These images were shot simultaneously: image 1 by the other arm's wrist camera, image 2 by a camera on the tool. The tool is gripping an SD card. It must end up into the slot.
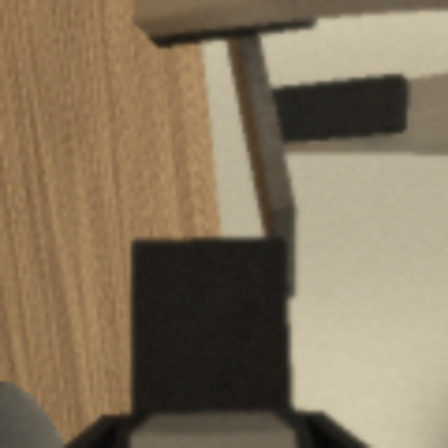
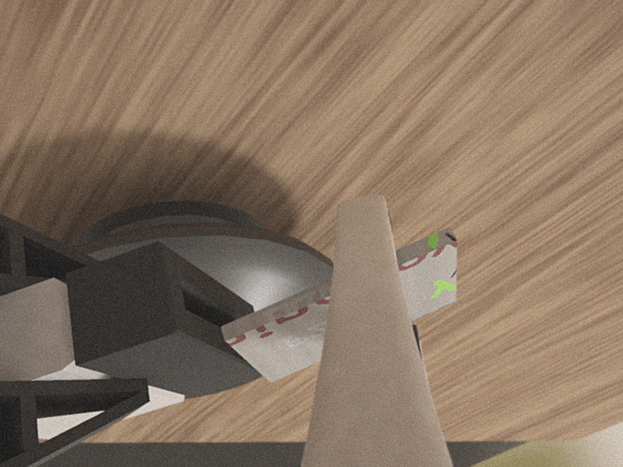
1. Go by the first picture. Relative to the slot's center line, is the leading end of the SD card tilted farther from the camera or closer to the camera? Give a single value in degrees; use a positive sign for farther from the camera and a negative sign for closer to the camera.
-6
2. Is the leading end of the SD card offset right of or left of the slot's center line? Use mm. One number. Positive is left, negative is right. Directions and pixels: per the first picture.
-7
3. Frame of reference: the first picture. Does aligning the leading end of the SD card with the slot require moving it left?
yes
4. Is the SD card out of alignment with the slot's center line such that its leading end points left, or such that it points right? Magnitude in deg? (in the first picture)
8° right
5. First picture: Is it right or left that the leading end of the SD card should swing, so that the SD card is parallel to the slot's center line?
left
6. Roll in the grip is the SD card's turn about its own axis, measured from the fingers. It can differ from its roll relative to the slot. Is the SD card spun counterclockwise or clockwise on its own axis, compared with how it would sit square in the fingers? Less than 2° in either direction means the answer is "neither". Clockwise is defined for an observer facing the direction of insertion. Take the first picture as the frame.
counterclockwise
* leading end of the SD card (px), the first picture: (285, 258)
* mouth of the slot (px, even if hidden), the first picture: (209, 286)
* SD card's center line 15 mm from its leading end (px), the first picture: (257, 119)
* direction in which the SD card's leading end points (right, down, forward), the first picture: [0.16, 0.86, -0.48]
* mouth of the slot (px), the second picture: (222, 315)
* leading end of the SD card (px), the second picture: (247, 358)
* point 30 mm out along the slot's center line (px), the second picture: (417, 251)
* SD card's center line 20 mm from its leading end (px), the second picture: (376, 301)
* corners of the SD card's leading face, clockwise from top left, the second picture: (219, 327), (265, 370), (269, 383), (224, 341)
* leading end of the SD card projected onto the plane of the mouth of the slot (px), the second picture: (231, 363)
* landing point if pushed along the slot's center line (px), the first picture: (286, 284)
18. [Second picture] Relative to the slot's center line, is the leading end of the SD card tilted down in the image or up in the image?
down
